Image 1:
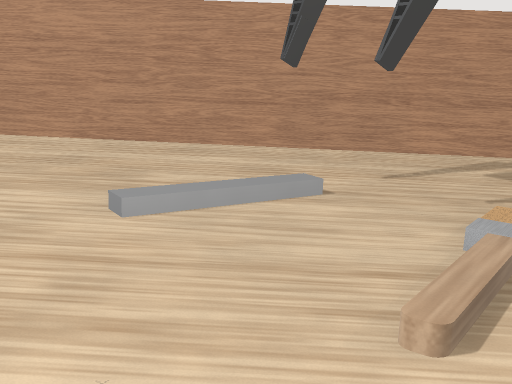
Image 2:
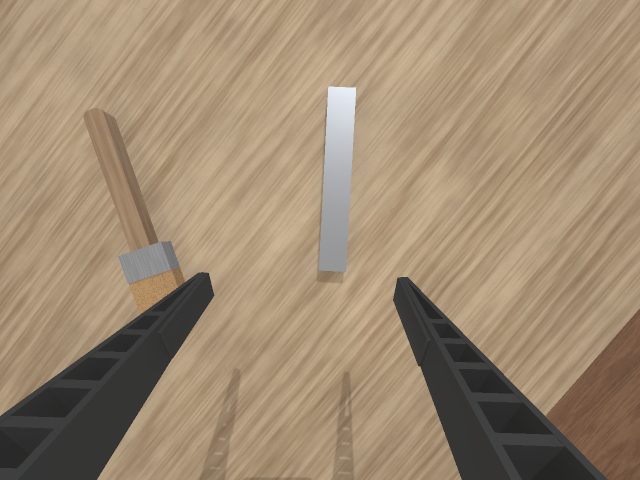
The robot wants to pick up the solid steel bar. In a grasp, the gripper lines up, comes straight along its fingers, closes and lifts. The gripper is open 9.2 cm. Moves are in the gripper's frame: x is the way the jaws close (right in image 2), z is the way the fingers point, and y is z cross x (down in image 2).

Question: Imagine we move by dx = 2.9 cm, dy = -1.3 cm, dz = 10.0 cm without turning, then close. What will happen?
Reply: It's held firmly, and lifts cleanly.
